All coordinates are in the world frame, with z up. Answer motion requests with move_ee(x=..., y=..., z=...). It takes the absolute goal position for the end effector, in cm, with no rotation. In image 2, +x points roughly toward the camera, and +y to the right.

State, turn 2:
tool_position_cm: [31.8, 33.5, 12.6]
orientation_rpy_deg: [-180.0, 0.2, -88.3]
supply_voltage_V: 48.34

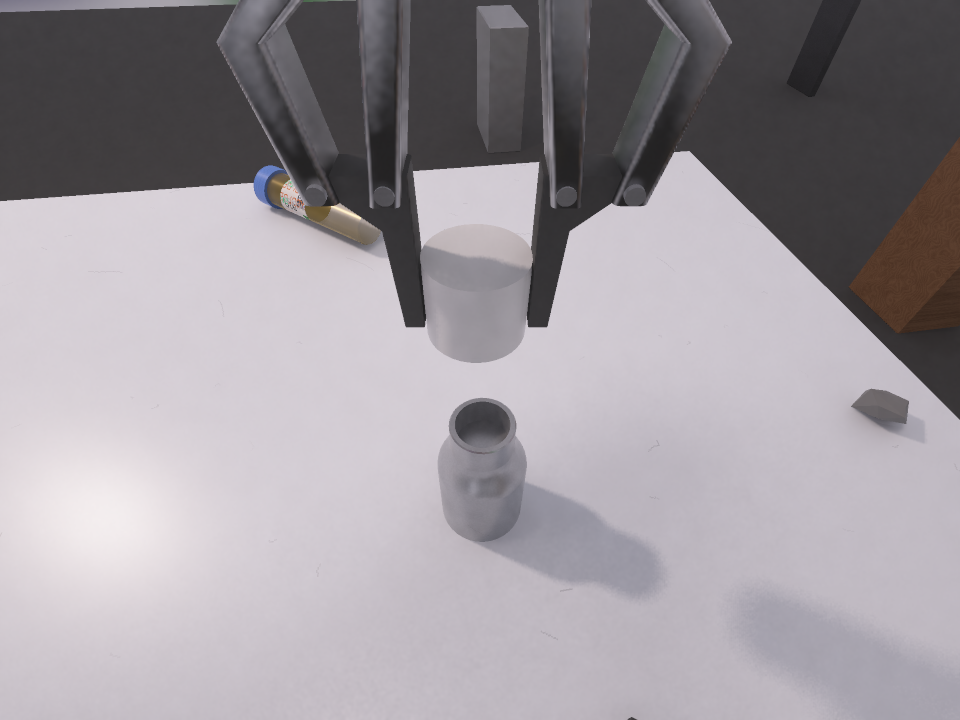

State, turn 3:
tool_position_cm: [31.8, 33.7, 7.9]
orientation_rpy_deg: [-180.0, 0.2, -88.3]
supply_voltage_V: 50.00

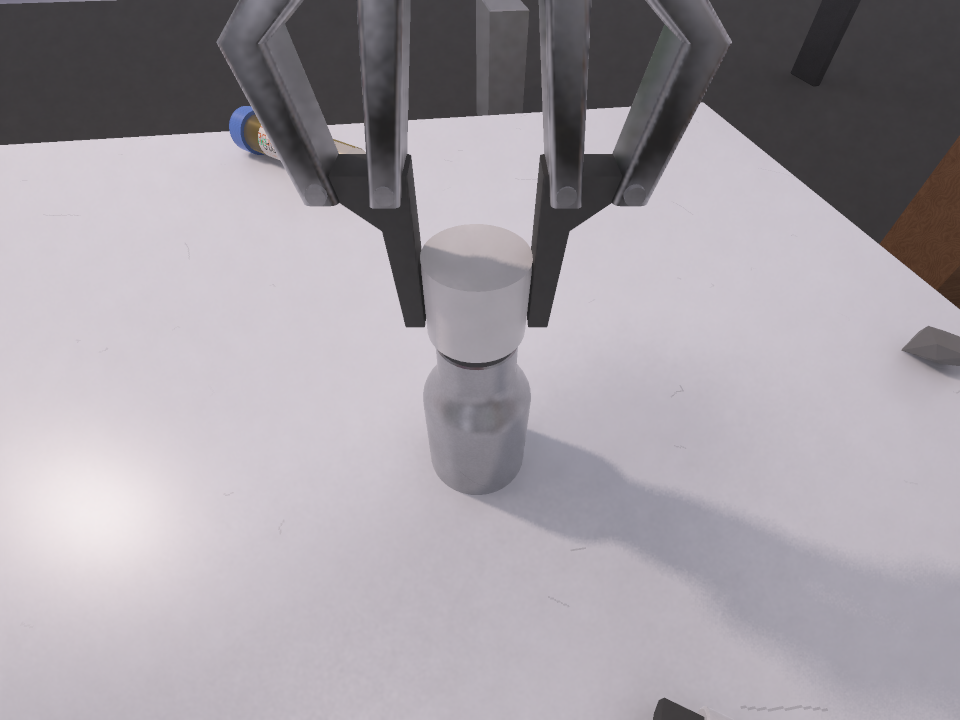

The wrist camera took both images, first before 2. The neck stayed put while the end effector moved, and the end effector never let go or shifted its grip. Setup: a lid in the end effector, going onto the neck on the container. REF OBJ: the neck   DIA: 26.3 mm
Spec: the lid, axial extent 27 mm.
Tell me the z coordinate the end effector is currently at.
7.9
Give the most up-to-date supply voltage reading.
50.00 V
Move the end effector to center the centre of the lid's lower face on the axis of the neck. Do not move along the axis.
move_ee(x=31.8, y=33.7, z=7.9)
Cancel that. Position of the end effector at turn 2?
[31.8, 33.5, 12.6]
